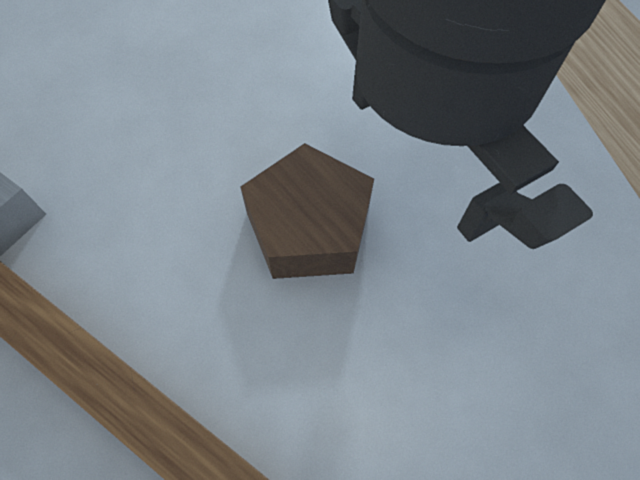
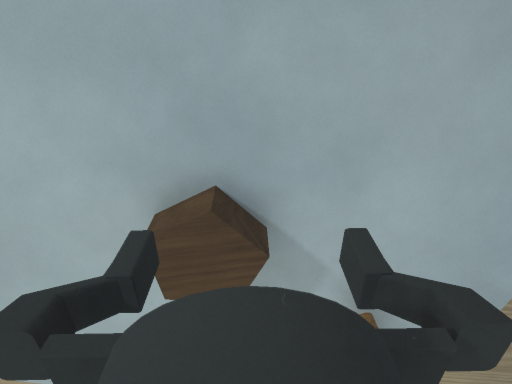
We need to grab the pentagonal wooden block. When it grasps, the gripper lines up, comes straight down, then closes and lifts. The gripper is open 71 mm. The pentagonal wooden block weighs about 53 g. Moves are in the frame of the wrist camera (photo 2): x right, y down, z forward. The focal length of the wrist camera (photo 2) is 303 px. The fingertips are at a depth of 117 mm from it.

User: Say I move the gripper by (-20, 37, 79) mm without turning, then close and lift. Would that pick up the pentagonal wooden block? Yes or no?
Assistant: Yes
